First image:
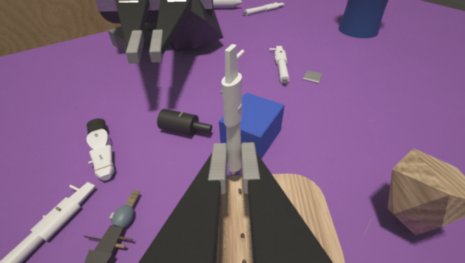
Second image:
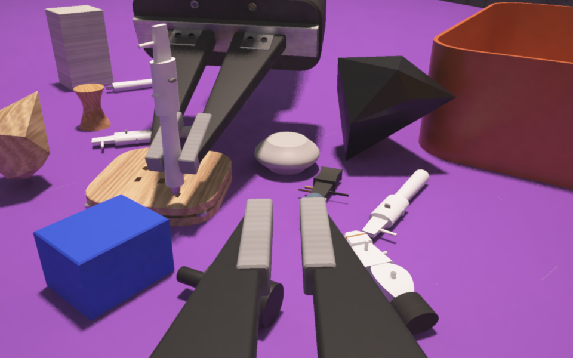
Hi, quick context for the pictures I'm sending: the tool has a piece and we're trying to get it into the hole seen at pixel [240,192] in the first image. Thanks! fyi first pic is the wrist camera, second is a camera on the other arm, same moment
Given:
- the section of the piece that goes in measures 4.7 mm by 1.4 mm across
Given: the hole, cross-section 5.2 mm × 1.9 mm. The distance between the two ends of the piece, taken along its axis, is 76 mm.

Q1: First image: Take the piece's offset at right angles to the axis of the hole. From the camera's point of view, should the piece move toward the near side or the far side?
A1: Toward the near side.
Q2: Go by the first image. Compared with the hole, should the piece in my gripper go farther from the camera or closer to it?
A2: It should go closer to the camera.
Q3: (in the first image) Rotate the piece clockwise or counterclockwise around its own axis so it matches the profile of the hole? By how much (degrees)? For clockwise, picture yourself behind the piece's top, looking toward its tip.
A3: Can't tell exactly from this view: probably between 4° counterclockwise and 37° counterclockwise. I'd look again from closer, or from another side.
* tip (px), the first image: [234, 172]
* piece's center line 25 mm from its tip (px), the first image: [233, 141]
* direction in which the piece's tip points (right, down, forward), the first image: [0.02, 0.74, 0.67]
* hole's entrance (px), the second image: [177, 195]
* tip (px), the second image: [176, 194]
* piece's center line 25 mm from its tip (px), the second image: [171, 144]
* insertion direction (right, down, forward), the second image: [-0.02, 0.89, 0.45]
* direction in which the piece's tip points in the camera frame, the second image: [-0.02, 0.88, 0.47]
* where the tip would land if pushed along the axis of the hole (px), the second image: [177, 205]
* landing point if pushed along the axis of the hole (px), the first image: [234, 178]
